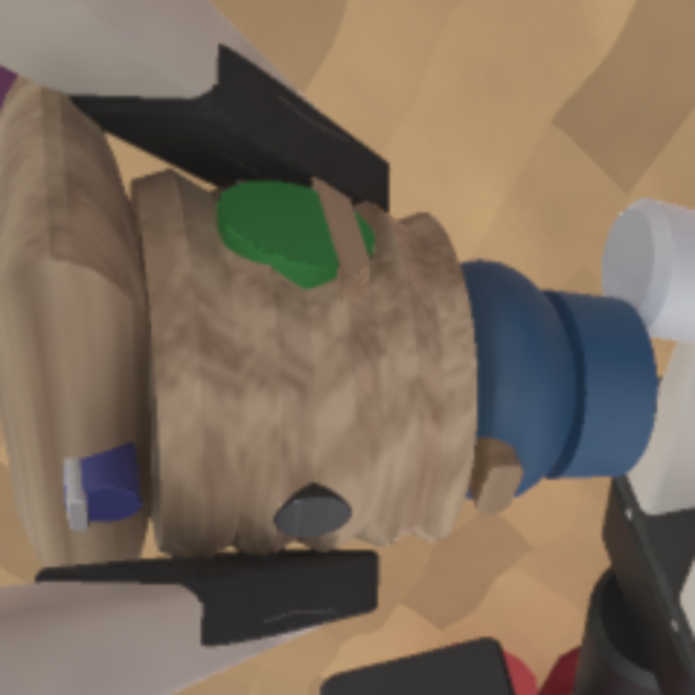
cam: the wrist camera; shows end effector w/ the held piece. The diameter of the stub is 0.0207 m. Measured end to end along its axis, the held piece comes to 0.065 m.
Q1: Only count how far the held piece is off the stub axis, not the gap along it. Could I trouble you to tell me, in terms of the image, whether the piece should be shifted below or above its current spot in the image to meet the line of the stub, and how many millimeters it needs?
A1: Above, 18.9 mm
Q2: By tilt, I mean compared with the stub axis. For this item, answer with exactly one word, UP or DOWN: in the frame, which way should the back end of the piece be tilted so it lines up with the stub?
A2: UP
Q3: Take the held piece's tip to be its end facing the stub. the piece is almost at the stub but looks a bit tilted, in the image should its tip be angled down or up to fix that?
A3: its tip should be angled down.
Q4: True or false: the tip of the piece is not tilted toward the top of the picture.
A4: False
